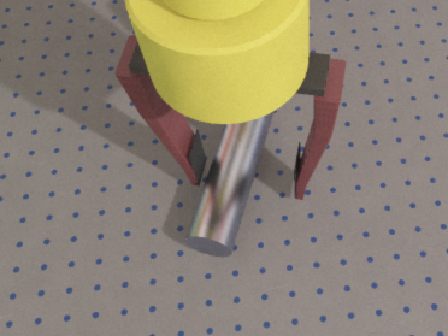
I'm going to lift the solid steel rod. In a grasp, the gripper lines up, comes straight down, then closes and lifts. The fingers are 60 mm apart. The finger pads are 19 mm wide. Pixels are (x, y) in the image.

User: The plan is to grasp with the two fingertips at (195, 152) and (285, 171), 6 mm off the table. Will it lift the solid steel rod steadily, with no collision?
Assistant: Yes
